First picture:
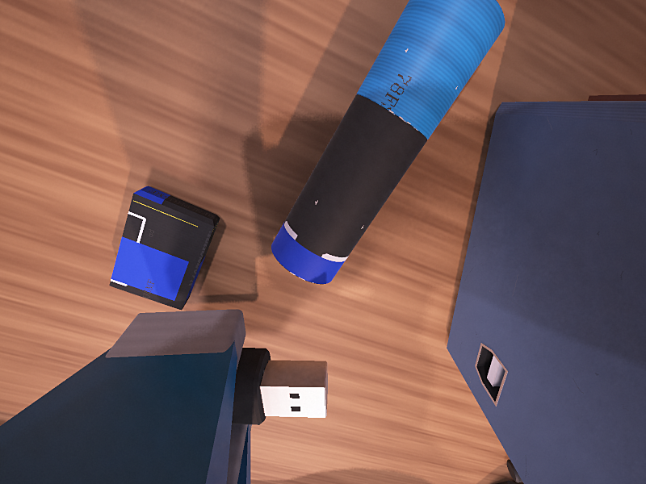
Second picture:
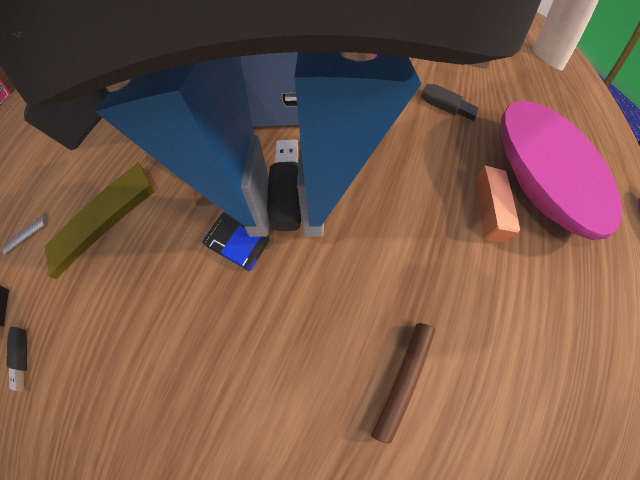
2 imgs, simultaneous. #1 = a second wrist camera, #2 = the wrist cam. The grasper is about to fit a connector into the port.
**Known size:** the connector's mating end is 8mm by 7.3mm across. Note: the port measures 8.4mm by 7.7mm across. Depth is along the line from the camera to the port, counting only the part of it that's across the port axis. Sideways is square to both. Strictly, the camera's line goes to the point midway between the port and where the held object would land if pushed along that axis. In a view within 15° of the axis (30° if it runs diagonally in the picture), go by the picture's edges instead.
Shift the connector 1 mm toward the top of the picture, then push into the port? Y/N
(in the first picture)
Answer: No. Swing the connector's rear end 4 degrees toward the bottom of the picture and 5 degrees toward the viewer, pivoting on its tip. Then make that move, and guide it straight in.
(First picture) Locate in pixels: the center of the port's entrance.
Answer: x=489, y=370
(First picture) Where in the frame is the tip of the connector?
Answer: x=326, y=386
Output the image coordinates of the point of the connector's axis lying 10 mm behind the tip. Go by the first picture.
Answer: x=275, y=385
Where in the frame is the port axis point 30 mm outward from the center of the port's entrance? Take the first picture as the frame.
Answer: x=340, y=378
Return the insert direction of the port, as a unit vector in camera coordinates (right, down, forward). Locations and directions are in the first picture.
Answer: [1.00, -0.03, 0.04]
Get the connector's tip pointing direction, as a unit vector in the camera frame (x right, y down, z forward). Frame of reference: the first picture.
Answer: [1.00, -0.01, -0.06]
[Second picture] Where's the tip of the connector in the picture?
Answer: x=287, y=145
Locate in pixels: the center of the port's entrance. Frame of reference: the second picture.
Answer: x=291, y=99
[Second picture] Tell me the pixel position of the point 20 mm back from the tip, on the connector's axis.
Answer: x=286, y=187
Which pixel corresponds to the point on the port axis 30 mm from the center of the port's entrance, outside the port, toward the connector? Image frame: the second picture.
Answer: x=286, y=142
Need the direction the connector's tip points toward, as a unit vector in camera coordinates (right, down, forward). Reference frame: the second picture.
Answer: [-0.02, -0.94, 0.33]
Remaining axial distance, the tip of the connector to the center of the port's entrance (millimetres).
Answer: 33 mm
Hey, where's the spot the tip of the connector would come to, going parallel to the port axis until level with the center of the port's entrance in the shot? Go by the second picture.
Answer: x=292, y=98
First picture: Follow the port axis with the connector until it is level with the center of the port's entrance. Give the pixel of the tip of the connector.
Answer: x=491, y=377
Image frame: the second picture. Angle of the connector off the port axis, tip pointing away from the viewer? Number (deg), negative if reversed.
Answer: -6
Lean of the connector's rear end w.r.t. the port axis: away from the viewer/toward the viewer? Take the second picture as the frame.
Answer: Away
